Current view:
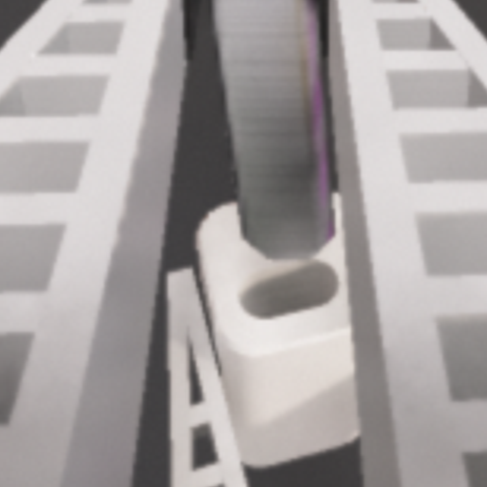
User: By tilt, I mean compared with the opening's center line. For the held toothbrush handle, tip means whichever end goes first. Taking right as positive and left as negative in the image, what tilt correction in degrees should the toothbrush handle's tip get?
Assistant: -5°
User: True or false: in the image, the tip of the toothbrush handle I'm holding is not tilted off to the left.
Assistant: True
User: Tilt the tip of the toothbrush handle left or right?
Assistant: Left
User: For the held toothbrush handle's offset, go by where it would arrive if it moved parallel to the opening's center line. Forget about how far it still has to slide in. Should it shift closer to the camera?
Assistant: No
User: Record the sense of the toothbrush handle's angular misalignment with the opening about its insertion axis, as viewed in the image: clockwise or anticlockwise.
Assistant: clockwise
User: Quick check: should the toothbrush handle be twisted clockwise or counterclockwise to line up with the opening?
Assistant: counterclockwise
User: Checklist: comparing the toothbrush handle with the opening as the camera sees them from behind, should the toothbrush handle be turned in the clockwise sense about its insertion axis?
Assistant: No
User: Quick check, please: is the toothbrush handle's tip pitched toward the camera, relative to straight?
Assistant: Yes
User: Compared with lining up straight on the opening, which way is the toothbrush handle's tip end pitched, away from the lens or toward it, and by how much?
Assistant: Toward the lens, 11°
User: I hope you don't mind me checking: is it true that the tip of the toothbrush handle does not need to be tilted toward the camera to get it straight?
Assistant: Yes
